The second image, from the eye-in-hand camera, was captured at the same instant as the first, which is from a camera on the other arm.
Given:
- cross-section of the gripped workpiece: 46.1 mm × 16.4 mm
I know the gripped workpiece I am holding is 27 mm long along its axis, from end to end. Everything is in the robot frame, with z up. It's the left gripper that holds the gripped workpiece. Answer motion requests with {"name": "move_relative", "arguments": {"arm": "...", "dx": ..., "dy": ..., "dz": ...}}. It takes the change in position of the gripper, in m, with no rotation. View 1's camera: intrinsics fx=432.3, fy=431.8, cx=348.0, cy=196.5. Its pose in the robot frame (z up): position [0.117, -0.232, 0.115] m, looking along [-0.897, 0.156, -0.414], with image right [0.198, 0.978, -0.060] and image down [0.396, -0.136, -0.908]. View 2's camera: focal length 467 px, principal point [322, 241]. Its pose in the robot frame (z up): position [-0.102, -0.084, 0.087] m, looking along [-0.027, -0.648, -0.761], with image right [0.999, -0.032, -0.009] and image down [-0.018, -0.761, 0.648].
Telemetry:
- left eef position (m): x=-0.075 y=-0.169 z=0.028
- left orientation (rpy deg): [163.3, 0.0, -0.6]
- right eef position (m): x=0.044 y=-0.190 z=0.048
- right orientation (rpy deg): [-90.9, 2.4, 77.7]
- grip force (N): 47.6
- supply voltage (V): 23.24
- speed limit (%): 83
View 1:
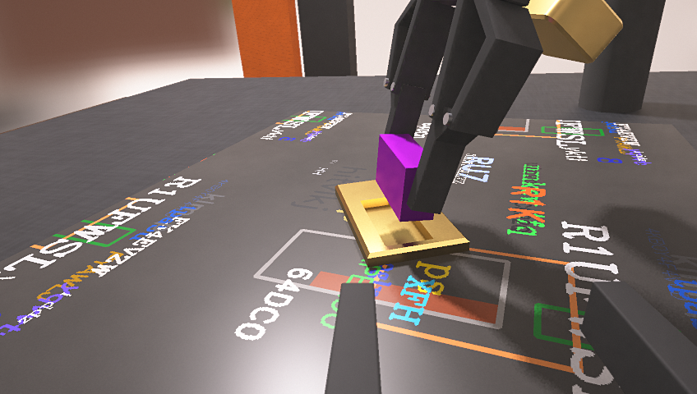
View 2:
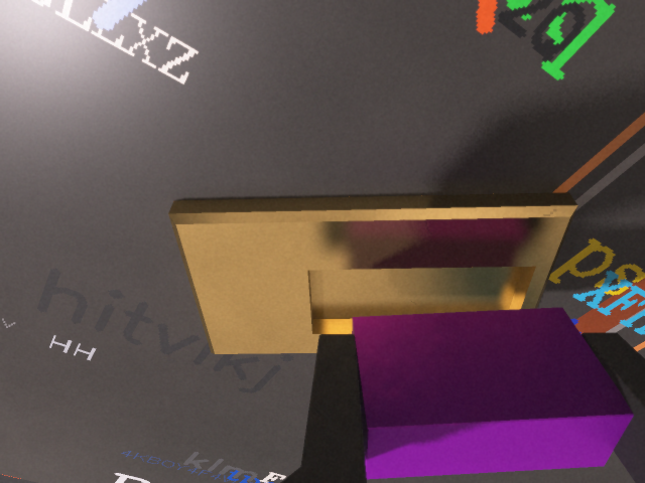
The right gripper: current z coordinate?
0.048

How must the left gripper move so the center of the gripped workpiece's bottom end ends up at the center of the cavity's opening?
{"name": "move_relative", "arguments": {"arm": "left", "dx": -0.006, "dy": -0.003, "dz": -0.014}}

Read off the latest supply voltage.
23.24 V
